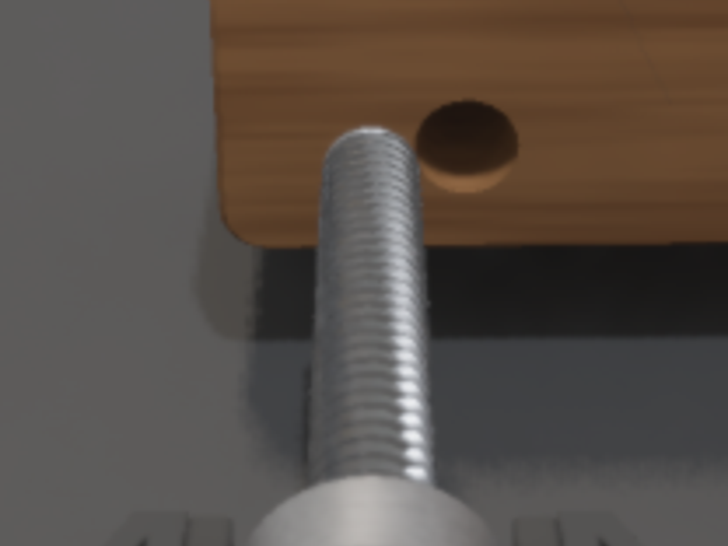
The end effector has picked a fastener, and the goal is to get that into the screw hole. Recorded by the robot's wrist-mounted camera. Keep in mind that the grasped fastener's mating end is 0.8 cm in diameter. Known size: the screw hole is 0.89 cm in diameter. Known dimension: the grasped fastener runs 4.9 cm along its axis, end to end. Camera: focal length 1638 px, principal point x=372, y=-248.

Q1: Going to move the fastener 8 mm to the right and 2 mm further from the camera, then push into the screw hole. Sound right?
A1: Yes. It's already straight, so go ahead.
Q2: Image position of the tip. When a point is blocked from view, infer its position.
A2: x=370, y=168
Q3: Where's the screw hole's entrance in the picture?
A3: x=466, y=146
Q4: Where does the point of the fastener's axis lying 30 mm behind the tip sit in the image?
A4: x=371, y=426
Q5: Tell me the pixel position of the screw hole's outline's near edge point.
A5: x=464, y=100
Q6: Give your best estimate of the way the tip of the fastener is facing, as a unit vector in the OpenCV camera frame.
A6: [0.00, -0.30, 0.95]
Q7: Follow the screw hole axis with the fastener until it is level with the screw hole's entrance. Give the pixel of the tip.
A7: x=370, y=125
